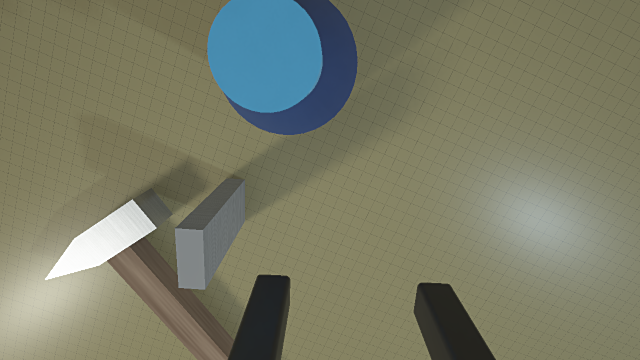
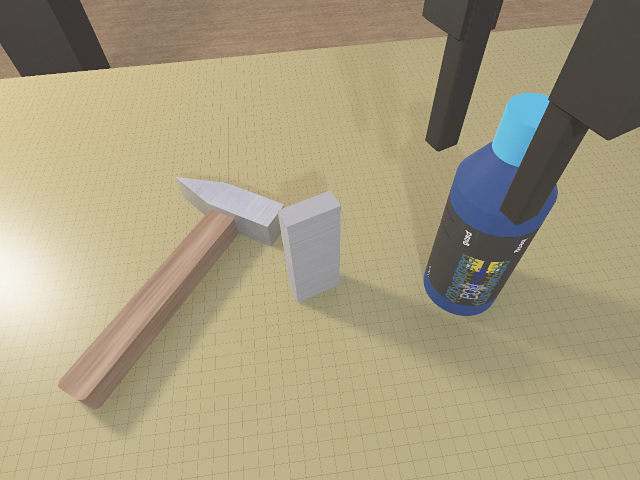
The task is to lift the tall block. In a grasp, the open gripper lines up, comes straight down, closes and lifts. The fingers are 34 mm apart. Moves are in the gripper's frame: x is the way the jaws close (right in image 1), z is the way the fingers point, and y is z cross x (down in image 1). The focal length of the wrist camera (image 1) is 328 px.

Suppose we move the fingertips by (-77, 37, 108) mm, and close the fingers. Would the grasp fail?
No

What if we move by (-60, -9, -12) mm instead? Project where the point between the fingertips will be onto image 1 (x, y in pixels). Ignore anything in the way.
(99, 279)

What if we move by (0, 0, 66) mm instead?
(341, 206)
